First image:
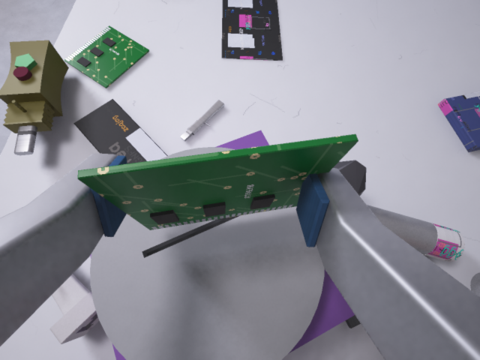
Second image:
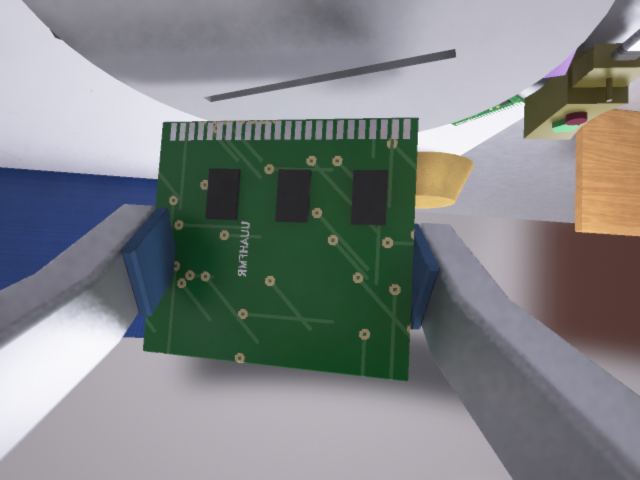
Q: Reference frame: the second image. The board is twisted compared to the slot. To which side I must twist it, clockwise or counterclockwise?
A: Counterclockwise

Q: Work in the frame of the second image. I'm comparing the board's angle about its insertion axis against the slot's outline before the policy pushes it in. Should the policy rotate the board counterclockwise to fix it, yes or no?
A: Yes.

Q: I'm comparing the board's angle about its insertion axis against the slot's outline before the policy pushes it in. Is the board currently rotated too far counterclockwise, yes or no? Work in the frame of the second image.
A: No.

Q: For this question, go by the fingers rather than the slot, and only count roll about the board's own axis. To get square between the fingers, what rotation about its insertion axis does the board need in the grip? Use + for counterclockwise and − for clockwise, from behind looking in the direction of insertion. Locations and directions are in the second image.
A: -13°

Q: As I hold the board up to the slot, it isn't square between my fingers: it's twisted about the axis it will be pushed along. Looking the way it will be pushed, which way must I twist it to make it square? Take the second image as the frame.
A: Clockwise

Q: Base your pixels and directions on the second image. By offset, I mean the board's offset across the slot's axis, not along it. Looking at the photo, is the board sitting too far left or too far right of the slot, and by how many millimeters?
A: Too far left, 4.8 mm

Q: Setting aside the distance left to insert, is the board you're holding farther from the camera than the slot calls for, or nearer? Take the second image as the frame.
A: Farther
